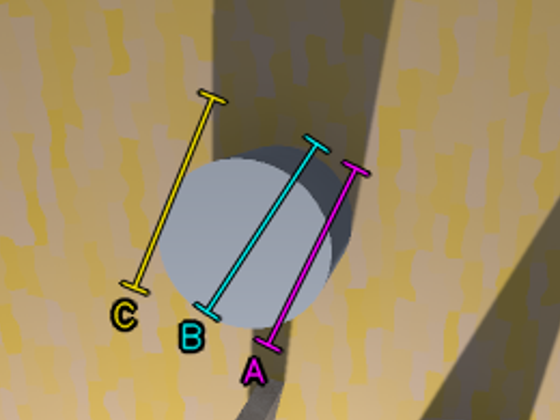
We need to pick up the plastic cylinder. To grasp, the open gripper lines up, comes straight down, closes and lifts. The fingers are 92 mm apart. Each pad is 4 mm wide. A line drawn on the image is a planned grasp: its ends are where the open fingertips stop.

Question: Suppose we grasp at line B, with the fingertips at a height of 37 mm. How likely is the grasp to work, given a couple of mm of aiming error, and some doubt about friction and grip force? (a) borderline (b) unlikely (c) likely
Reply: c
